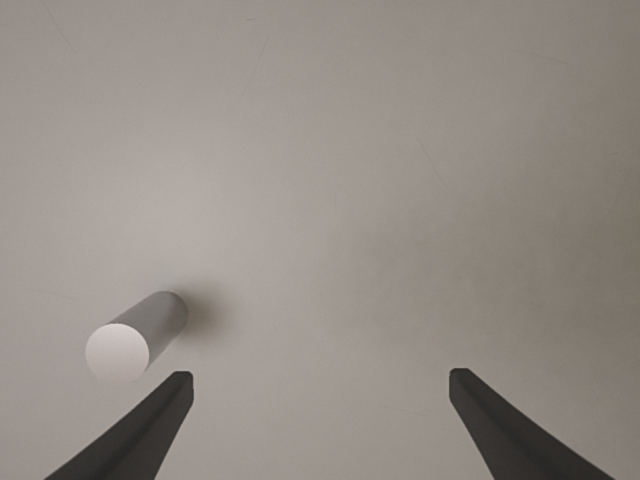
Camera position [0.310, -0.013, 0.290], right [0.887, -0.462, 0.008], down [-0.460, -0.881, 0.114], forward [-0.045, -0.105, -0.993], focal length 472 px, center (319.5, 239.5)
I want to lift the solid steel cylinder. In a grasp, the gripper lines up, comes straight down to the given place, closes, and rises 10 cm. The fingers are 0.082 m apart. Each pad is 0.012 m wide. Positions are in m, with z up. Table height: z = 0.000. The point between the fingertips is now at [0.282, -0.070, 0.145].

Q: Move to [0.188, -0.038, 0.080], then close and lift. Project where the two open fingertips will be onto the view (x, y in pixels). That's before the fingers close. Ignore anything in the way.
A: [15, 358] and [195, 356]

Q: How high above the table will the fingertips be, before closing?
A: 0.080 m

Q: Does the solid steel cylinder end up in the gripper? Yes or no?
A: No
